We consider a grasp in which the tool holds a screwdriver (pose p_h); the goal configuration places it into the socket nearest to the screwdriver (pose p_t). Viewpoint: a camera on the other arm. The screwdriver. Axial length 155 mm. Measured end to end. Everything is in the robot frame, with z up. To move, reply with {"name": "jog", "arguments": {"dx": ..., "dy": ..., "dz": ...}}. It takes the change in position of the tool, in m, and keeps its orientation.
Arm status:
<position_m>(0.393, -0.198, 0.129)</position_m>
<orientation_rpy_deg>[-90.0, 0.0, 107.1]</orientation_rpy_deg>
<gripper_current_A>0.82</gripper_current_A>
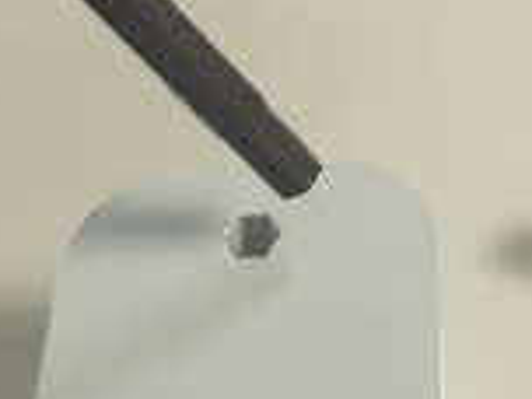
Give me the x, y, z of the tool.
(0.393, -0.198, 0.129)

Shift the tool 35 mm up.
{"name": "jog", "arguments": {"dx": 0.000, "dy": 0.000, "dz": 0.035}}

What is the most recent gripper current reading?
0.82 A

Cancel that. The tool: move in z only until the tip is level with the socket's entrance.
{"name": "jog", "arguments": {"dx": 0.000, "dy": 0.000, "dz": -0.007}}
